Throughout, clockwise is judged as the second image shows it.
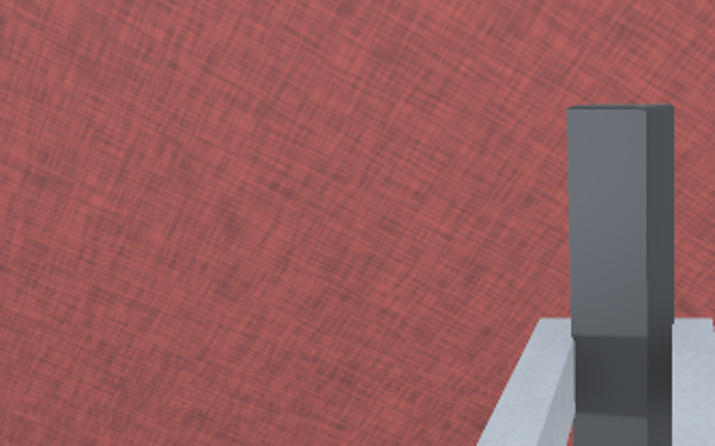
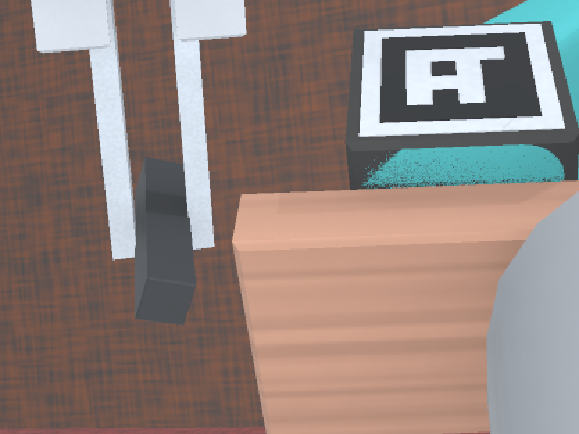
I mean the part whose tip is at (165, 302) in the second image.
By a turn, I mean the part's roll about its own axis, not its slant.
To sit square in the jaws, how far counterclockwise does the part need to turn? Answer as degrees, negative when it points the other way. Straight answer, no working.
+19
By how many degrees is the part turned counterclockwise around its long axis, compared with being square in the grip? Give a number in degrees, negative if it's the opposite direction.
-19
